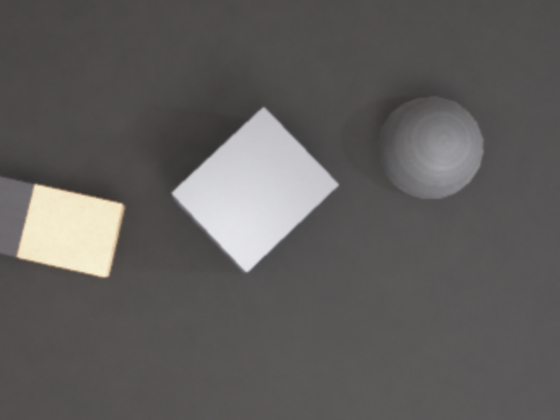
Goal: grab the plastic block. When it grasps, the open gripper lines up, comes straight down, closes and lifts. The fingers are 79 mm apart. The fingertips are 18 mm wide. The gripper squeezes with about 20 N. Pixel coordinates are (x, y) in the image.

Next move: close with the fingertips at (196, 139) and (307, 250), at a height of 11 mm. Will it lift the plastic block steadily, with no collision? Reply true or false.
true
